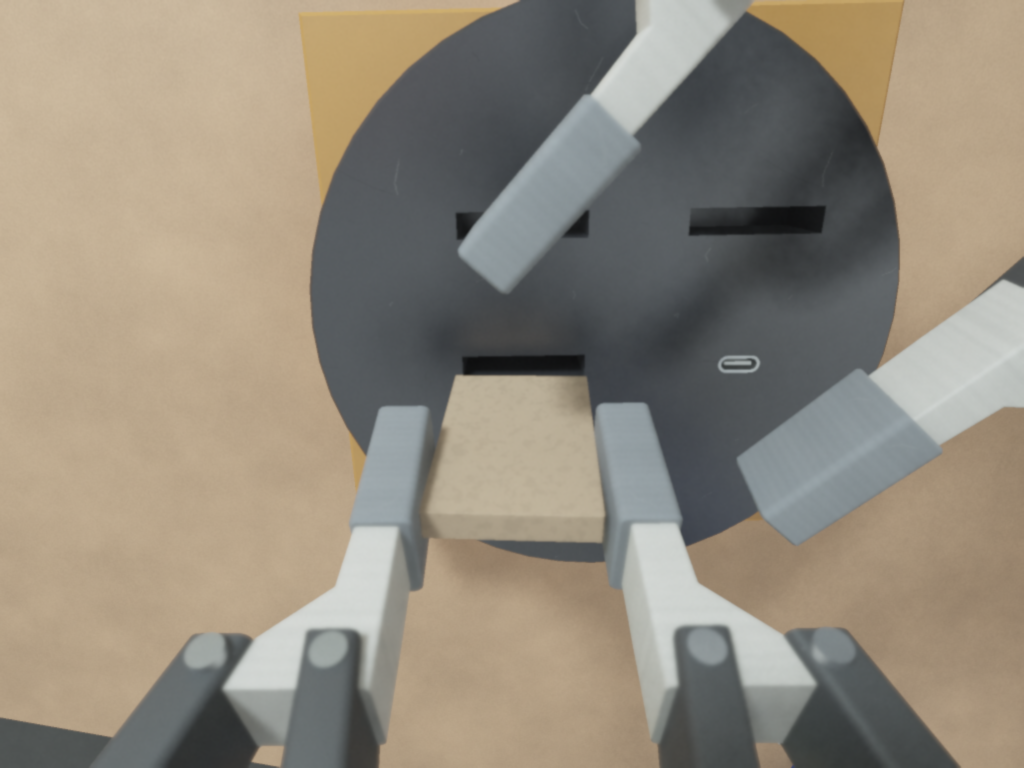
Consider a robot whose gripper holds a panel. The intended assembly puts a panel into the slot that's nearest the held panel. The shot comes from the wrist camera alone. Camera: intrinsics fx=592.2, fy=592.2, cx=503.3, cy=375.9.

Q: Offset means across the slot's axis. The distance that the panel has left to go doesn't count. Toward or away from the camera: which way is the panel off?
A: Away from the camera
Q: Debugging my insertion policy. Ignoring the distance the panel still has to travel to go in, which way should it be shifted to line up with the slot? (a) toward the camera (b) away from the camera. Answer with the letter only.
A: a
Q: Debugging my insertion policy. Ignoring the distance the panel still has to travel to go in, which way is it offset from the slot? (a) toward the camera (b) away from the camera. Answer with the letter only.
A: b
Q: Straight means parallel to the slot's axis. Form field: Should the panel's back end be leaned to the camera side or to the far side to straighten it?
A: The back end should be leaned 8° to the camera side.
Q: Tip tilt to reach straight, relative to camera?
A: 8° away from the camera.
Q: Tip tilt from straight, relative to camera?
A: 8° toward the camera.
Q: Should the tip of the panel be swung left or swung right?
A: It should be swung left.
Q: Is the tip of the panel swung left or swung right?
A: It's swung right.
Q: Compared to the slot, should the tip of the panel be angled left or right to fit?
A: Left.
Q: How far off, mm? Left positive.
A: 0.9 mm
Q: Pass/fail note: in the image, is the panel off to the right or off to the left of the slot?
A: Off to the left
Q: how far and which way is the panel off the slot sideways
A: 0.9 mm left
